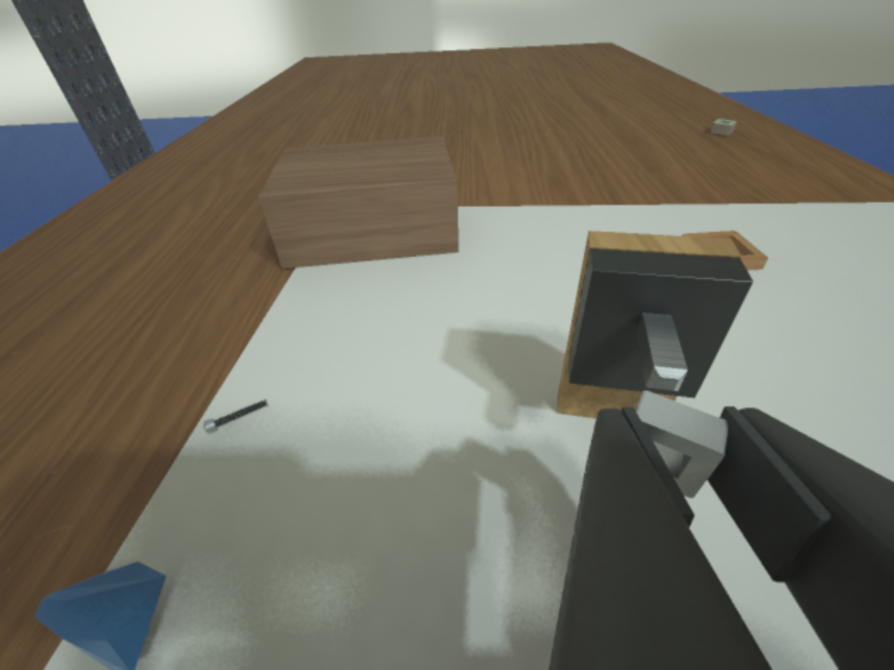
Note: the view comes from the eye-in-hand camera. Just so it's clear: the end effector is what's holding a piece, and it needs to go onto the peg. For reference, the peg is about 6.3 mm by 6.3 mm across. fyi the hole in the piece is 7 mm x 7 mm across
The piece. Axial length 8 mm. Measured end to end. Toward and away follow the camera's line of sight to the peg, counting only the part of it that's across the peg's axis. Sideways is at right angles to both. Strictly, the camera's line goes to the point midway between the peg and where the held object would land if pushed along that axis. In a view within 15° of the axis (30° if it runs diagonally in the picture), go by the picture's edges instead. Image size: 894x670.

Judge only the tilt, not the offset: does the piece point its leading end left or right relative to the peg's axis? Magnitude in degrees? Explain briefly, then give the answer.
Leading end at (672, 428)
10 mm back along its center line: (661, 468)
If it were straight, that would be at (682, 474)
The difference has a component of 19.0 px left
At about 6.29 px/mm, that's 19.0 / 6.29 = 3.0 mm
Its tail end leans asin(3.0 / 10) = 17° that way, so its leading end points right
So: Right, 17 deg
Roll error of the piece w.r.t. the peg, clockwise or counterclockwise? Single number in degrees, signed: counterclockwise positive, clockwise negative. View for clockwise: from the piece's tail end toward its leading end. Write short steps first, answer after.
Across its leading end, its midline runs from (633, 412) to (713, 445)
Matched to the peg, that would run from (632, 413) to (714, 444)
So it's rolled about 2° clockwise
So: -2
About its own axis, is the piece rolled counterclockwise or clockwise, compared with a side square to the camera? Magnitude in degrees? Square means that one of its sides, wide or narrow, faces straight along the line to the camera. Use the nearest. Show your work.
Across its leading end, its midline runs from (633, 412) to (713, 445)
Square to the camera, that would run from (632, 416) to (715, 441)
So it's rolled about 9° clockwise
So: Clockwise, 9 deg
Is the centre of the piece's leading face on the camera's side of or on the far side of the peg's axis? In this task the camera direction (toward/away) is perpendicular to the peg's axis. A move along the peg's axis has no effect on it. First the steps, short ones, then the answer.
Leading end at (672, 428), peg at (667, 383)
Gap along the axis ≈ 9.4 mm
Pushed straight on, it lands at (663, 392)
Its miss has a component of 7.8 px away from the camera
Scale that way ≈ 3.35 px/mm
Offset = 7.8 / 3.35 = 2.3 mm
So: Far side
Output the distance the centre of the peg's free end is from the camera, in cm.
9.9 cm
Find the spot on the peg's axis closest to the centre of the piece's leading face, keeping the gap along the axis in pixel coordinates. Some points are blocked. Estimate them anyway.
(675, 420)
